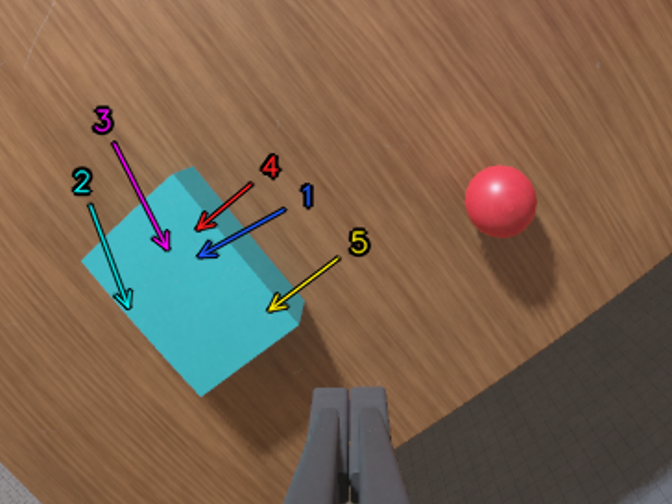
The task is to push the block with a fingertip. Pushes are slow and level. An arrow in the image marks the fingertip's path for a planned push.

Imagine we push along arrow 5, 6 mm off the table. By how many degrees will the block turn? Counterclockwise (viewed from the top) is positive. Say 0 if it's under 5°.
-21
